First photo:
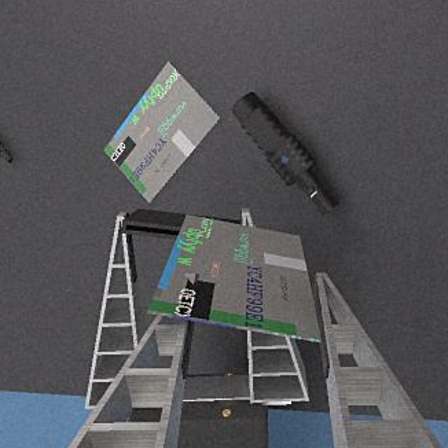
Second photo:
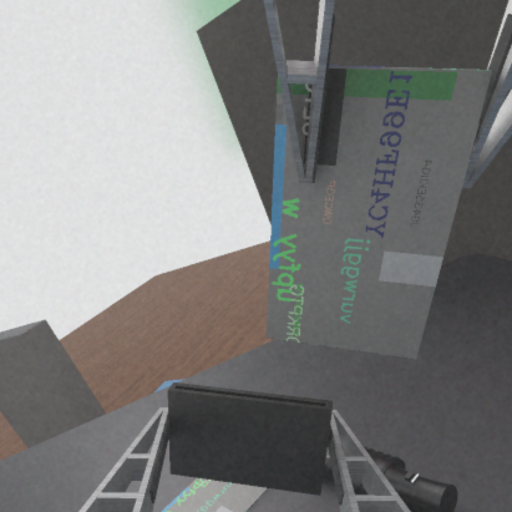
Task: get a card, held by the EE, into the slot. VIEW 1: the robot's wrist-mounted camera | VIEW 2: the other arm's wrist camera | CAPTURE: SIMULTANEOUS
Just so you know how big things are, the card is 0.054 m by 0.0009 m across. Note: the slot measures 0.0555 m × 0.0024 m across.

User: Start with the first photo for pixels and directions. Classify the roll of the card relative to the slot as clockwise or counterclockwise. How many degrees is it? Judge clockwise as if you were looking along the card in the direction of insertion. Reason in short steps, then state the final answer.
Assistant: Across its tip, its midline runs from (189, 215) to (296, 236)
Matched to the slot, that would run from (188, 219) to (297, 232)
So it's rolled about 4° clockwise
Answer: clockwise, 4°
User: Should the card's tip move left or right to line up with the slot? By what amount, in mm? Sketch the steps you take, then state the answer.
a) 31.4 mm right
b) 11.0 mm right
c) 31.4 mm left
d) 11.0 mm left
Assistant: Tip at (243, 225), slot at (181, 233)
Gap along the axis ≈ 17.8 mm
Pushed straight in, it lands at (243, 219)
Its miss has a component of 62.4 px right
Scale that way ≈ 1.99 px/mm
Offset = 62.4 / 1.99 = 31.4 mm
Answer: c
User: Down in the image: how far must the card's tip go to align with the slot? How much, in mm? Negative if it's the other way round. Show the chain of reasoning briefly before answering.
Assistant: Tip at (243, 225), slot at (181, 233)
Gap along the axis ≈ 17.8 mm
Pushed straight in, it lands at (243, 219)
Its miss has a component of 13.8 px up in the image
Scale that way ≈ 1.94 px/mm
Offset = 13.8 / 1.94 = 7.1 mm
Answer: 7.1
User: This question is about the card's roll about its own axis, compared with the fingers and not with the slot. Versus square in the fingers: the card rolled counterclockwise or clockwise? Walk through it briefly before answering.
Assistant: Across its tip, its midline runs from (189, 215) to (296, 236)
Square in the fingers, that would run from (188, 225) to (297, 226)
So it's rolled about 11° clockwise
Answer: clockwise
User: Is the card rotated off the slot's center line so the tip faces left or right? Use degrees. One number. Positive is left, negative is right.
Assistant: -1
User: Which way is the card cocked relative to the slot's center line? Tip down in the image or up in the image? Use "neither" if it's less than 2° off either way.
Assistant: up
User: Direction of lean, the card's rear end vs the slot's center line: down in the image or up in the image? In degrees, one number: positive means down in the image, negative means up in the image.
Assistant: 10
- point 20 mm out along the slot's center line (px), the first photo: (175, 242)
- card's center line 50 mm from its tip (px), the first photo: (240, 274)
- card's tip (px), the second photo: (338, 347)
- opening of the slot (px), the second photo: (249, 395)
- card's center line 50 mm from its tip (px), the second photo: (359, 208)
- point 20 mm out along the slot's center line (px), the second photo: (252, 344)
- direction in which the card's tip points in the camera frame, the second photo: [-0.02, 0.84, 0.54]
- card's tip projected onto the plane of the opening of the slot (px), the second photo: (333, 391)
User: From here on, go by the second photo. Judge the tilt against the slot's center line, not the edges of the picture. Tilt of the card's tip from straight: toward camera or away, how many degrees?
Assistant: Away, 10°
